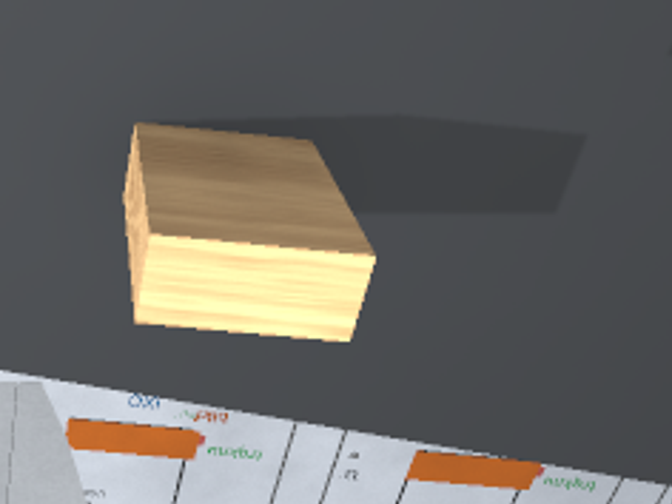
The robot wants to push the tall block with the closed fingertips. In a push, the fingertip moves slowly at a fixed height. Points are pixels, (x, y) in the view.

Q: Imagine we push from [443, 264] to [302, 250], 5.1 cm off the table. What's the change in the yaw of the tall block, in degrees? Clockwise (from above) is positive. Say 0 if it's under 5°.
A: 0

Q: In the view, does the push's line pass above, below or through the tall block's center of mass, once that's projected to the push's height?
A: Through it

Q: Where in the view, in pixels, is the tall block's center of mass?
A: [232, 222]

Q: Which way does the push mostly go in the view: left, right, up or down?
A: left
